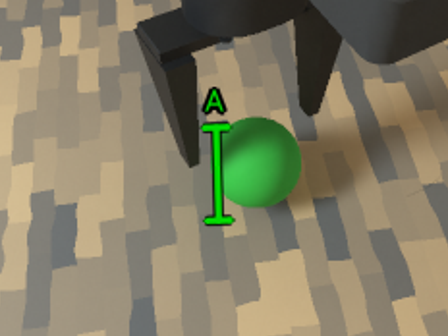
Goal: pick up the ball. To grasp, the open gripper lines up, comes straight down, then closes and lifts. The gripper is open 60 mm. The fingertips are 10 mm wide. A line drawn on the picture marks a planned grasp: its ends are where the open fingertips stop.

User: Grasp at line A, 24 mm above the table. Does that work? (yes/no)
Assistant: no
